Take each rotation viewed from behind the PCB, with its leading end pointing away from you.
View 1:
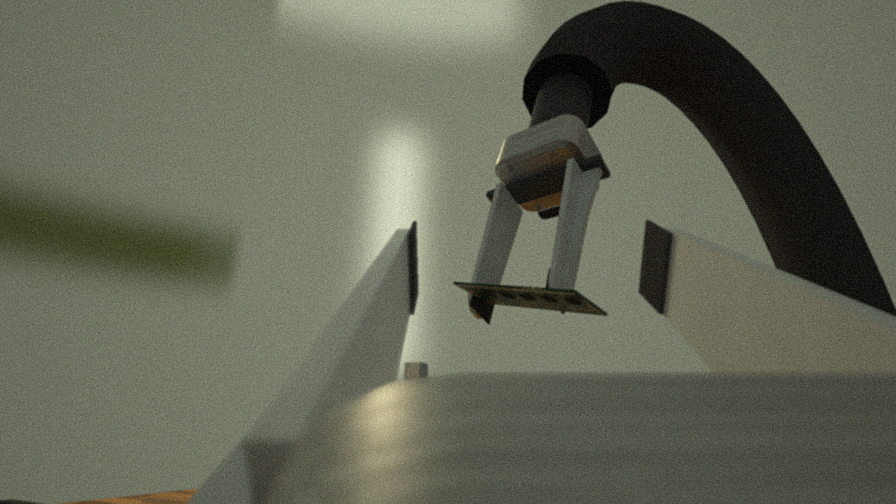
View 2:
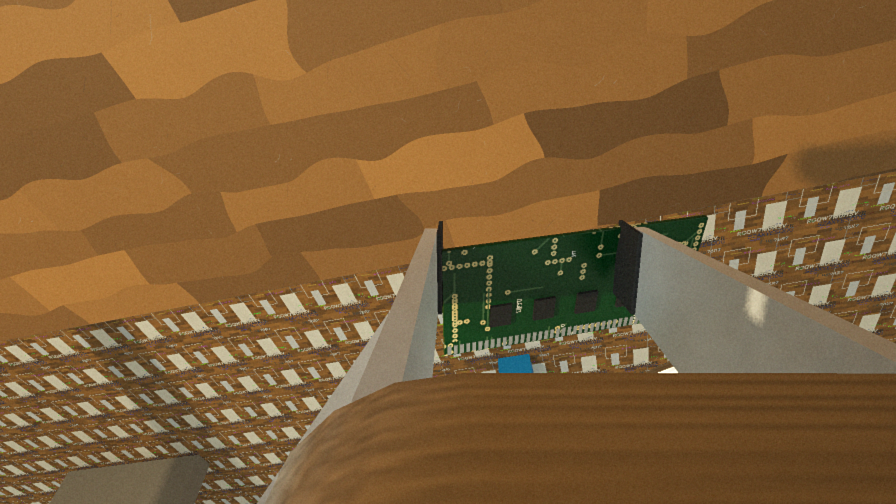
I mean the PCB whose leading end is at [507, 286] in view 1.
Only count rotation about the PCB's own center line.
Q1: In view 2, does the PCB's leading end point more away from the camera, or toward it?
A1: Away
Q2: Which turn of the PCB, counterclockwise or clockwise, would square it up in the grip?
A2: Clockwise
